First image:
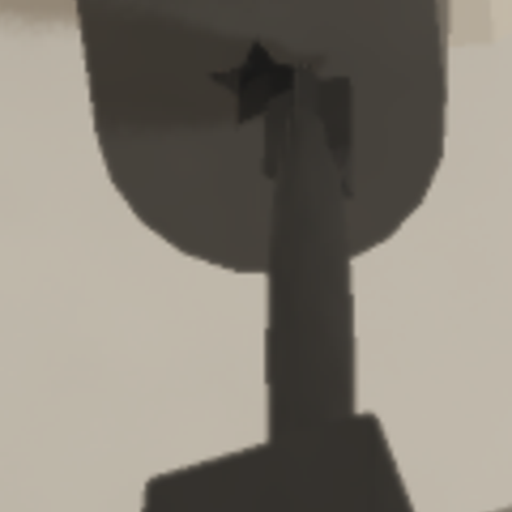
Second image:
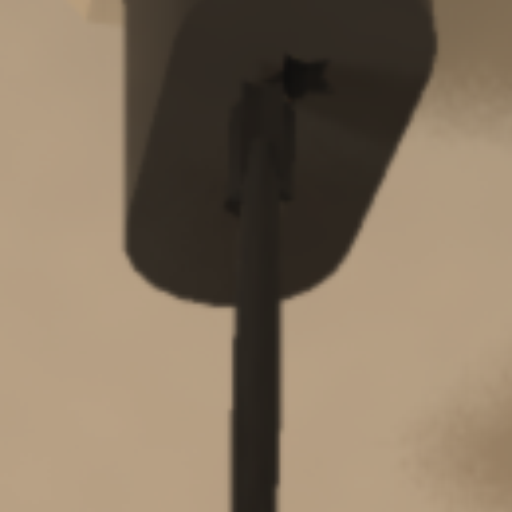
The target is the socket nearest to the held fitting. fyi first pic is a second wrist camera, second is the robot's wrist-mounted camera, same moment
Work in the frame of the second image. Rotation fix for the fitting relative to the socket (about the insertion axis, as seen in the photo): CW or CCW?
CW
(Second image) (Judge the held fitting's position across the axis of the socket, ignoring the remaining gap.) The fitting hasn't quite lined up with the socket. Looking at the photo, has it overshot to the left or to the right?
It has overshot to the left.
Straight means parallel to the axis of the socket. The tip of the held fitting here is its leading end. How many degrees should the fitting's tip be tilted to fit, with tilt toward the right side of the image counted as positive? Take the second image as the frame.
-3°
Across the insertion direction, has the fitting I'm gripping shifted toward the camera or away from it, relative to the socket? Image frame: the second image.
It has shifted toward the camera.
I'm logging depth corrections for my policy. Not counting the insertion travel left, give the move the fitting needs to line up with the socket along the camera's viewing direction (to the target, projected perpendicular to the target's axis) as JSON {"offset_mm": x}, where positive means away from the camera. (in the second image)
{"offset_mm": 0.8}
